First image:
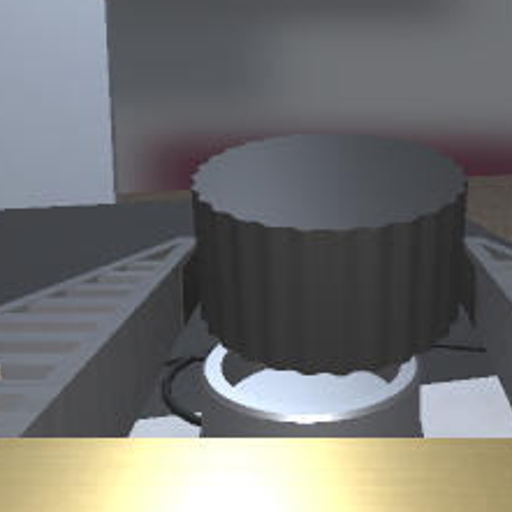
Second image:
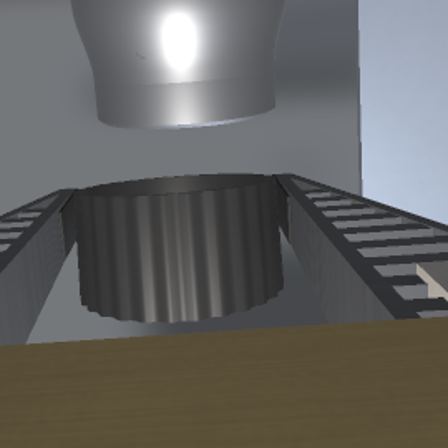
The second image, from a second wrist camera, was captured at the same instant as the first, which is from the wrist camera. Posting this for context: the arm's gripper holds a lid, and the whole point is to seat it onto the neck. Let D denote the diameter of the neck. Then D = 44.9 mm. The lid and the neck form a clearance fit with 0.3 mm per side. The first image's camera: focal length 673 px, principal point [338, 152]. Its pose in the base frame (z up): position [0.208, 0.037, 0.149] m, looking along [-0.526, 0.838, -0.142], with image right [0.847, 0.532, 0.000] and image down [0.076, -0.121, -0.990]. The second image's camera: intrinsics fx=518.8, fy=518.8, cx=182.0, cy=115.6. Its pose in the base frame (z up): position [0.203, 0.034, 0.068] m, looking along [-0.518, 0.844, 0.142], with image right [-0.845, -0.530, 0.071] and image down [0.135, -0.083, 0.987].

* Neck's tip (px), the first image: [311, 359]
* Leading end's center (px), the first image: [330, 295]
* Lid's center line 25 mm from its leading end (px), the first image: [329, 173]
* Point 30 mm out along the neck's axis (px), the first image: [310, 217]
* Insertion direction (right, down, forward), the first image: [0.00, 0.99, 0.14]
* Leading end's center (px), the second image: [174, 183]
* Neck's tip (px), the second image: [186, 113]
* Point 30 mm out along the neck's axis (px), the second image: [194, 226]
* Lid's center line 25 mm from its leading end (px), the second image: [182, 285]
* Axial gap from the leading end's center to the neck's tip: 16.2 mm
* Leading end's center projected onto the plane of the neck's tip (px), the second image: [170, 118]
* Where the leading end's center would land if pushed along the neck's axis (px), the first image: [330, 374]
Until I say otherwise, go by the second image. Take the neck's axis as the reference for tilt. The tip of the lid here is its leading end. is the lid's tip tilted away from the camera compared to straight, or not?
yes
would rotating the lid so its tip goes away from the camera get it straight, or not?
no
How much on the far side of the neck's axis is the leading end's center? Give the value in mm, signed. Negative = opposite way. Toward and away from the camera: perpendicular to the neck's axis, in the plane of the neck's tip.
-6.5
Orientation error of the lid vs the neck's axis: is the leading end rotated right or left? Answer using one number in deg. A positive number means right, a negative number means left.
0
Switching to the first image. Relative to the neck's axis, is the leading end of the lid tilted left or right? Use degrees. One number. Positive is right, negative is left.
0
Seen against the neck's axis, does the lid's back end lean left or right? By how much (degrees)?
0°
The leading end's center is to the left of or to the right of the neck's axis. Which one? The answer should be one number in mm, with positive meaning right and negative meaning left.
3.9
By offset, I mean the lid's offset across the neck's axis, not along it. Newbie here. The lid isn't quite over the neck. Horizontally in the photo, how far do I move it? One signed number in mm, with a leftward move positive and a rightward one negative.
+3.9 mm
